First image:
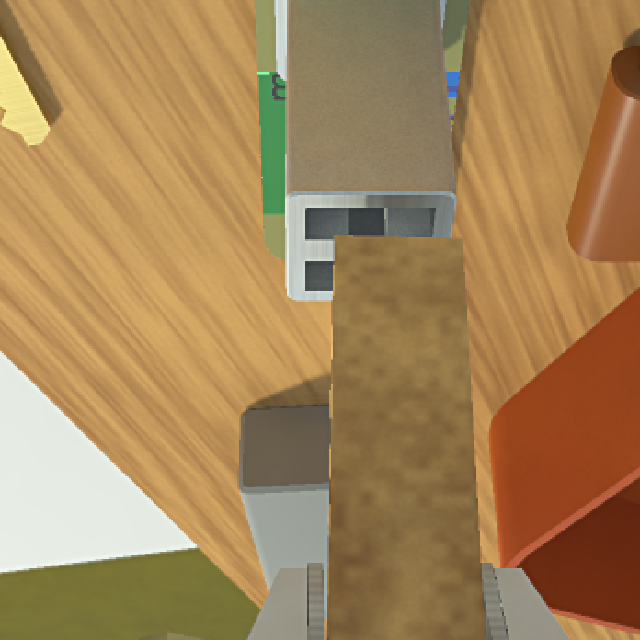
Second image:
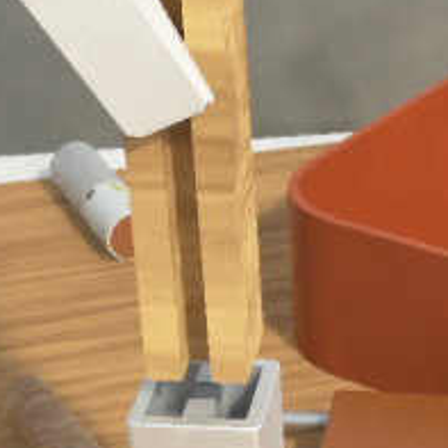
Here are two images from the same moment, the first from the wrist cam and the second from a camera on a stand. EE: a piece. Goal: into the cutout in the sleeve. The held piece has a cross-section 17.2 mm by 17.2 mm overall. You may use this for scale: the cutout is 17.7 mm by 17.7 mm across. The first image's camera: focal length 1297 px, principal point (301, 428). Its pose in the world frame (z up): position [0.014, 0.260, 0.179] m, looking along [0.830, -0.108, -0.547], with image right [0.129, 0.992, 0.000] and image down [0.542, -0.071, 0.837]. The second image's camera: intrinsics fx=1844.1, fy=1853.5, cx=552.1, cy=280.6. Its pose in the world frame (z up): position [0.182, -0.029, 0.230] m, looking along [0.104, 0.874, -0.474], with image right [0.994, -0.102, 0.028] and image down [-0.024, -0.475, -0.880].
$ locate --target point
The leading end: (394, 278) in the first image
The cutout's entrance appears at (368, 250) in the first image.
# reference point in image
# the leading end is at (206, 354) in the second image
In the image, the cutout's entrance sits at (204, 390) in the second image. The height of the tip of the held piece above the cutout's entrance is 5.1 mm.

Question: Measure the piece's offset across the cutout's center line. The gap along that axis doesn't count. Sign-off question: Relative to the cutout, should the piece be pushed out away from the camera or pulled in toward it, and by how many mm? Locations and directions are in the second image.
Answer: In toward the camera, 3.5 mm

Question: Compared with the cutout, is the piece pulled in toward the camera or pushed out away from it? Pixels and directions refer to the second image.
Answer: Pushed out

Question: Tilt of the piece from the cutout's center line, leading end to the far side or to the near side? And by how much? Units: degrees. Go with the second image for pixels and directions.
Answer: far side, 1°

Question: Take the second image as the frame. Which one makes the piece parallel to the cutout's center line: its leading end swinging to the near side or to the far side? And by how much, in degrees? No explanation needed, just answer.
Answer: near side, 1°
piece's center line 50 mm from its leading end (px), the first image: (400, 605)
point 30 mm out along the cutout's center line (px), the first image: (374, 428)
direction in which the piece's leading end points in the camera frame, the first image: [0.03, -0.84, 0.55]
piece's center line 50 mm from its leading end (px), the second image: (185, 92)
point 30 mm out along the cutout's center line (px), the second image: (193, 237)
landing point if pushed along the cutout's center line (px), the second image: (208, 379)
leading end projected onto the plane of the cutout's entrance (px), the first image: (393, 250)
